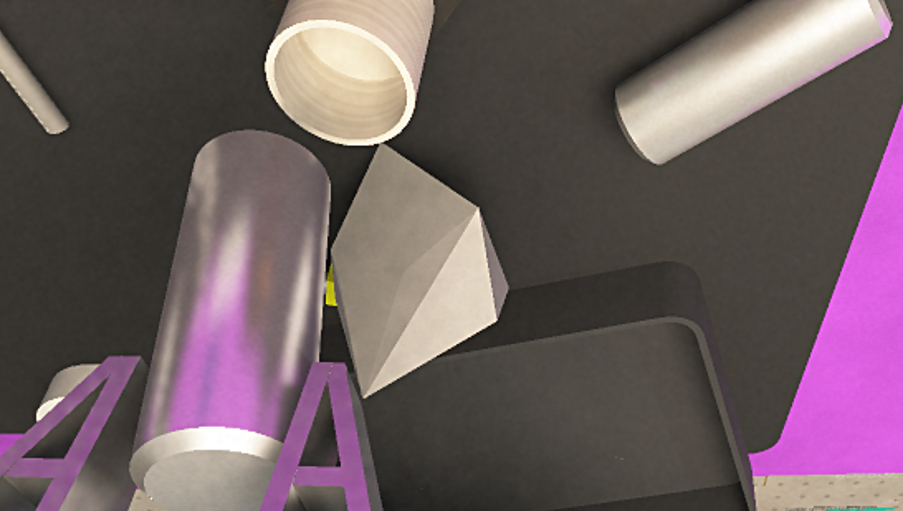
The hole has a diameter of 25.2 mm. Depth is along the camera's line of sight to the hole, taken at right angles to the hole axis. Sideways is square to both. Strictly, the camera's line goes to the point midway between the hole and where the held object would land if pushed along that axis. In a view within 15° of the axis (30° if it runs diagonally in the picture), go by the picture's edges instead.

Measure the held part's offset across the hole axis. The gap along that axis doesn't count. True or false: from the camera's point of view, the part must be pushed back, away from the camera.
False
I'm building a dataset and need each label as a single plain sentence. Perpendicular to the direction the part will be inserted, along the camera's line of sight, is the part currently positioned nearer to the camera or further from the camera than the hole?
It is positioned further from the camera.
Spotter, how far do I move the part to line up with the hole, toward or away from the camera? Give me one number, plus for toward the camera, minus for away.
+5.7 mm
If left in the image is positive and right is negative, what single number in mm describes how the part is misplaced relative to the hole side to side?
+7.6 mm
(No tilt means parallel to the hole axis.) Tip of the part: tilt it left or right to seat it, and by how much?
Right by 7°
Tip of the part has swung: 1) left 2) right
1
